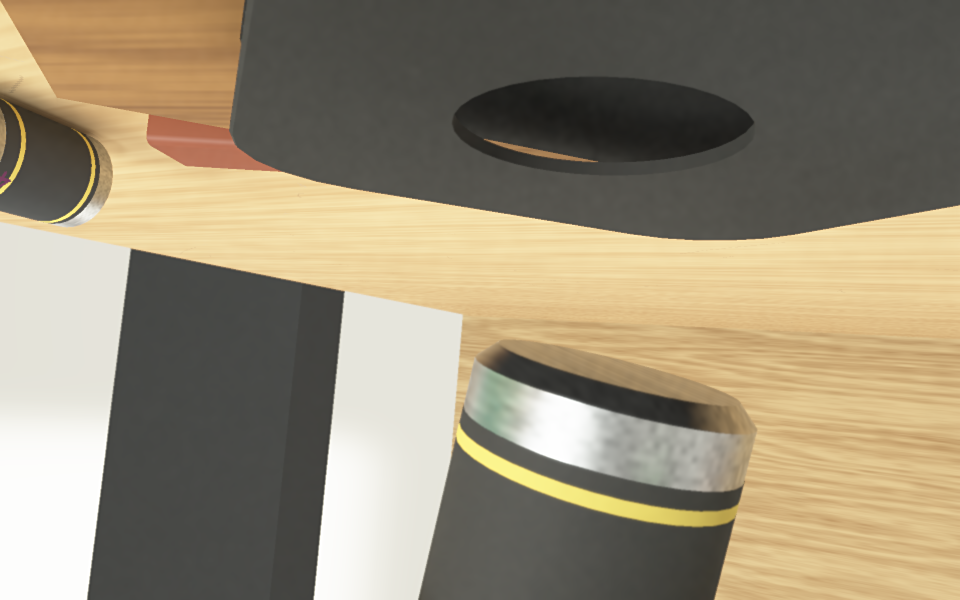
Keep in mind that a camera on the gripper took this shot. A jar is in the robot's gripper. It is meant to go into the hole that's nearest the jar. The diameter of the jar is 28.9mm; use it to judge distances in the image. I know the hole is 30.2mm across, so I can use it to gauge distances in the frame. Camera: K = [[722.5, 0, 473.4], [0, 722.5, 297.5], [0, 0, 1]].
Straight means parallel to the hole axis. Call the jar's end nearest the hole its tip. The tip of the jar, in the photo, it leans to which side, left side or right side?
right
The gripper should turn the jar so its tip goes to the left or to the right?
So the tip goes to the left.
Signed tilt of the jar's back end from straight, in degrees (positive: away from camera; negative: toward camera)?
+7°
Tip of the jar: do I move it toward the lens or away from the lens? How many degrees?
Away from the lens, 7°
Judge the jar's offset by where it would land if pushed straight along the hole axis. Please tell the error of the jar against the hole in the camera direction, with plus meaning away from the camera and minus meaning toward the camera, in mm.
+3 mm
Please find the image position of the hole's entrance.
[598, 135]
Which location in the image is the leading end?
[615, 369]
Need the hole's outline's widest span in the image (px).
303 px
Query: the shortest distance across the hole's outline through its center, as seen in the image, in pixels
98 px
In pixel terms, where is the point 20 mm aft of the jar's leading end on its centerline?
[570, 554]
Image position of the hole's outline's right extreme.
[752, 139]
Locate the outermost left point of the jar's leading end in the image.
[499, 340]
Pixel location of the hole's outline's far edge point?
[598, 175]
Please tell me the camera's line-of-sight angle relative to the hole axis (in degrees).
72 degrees
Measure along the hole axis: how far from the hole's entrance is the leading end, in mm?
24 mm
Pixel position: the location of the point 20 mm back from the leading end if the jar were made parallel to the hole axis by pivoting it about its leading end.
[603, 569]
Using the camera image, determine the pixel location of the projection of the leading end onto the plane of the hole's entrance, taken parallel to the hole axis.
[630, 145]
